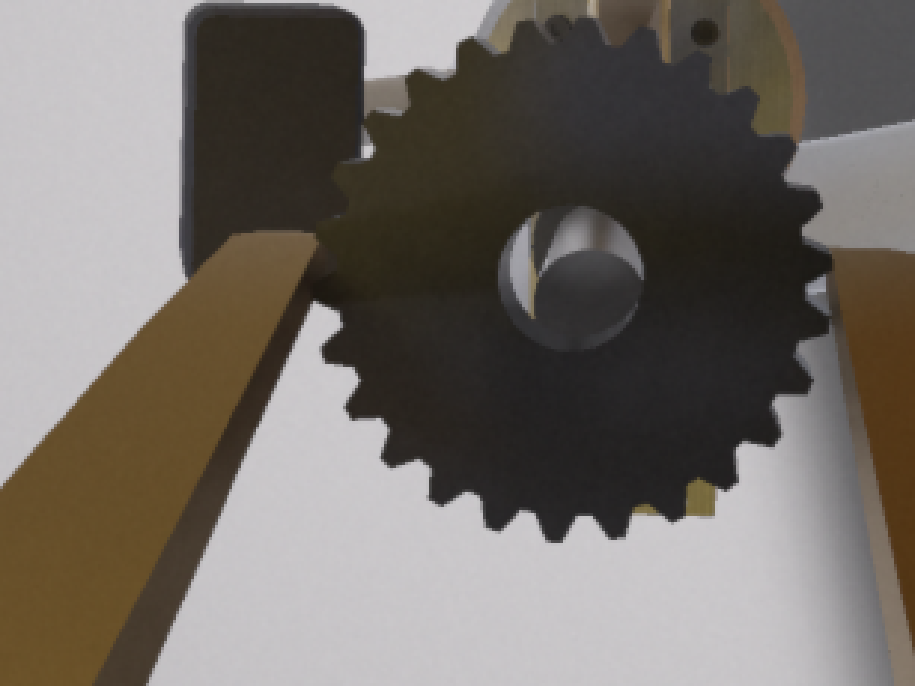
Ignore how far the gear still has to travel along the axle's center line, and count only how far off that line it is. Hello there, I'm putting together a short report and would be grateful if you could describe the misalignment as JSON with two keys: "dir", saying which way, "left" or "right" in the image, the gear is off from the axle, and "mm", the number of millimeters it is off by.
{"dir": "left", "mm": 0.8}
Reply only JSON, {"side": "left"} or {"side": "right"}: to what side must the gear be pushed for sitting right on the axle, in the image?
{"side": "right"}
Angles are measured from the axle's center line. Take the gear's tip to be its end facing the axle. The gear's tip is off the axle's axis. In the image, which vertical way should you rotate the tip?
Up
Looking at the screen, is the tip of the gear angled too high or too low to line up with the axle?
Too low
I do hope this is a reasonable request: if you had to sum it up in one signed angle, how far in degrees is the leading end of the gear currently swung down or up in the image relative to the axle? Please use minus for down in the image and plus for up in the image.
-6°
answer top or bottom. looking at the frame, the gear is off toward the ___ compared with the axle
top
